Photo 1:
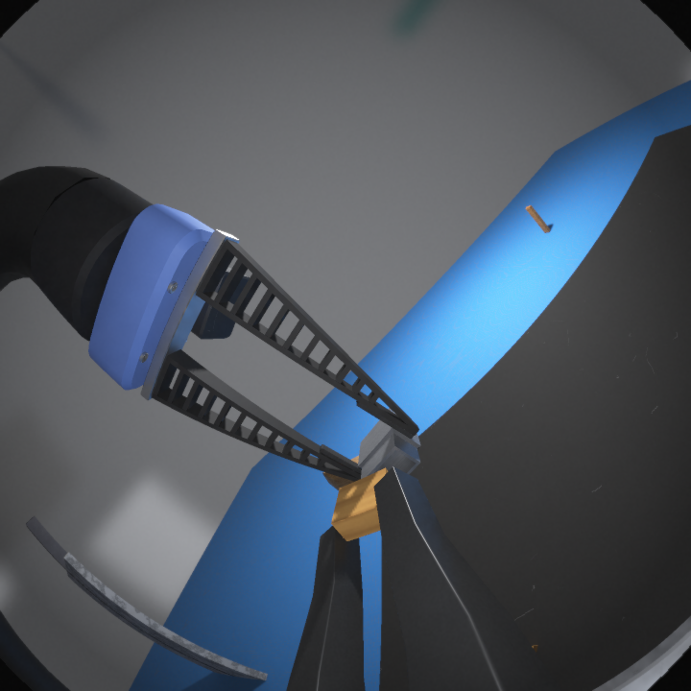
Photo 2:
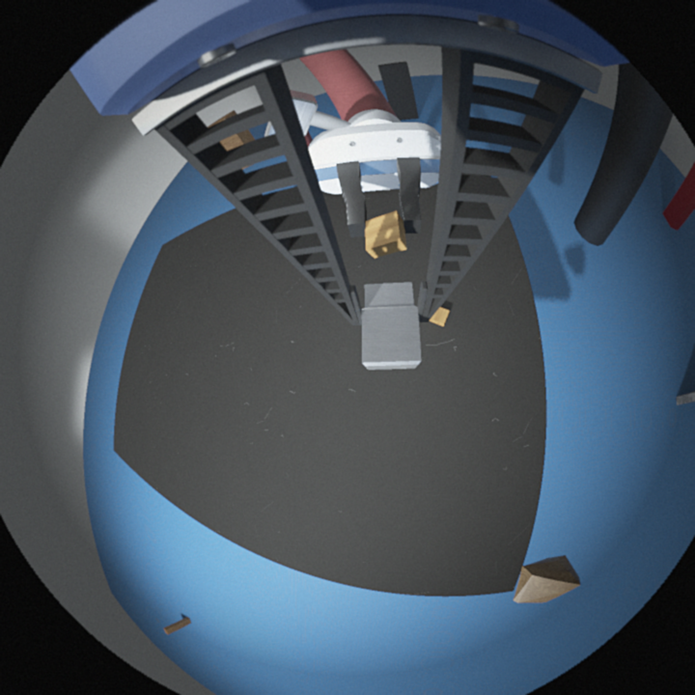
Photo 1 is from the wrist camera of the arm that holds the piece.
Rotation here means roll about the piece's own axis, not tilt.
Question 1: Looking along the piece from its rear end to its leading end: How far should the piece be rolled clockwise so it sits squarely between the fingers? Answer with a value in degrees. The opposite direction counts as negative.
-23
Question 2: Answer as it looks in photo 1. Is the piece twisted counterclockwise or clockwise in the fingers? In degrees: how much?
clockwise, 23°
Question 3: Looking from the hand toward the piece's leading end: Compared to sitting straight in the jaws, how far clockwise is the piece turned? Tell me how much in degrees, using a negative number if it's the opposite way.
+23
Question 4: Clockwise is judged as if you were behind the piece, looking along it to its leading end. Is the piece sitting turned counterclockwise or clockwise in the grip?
clockwise
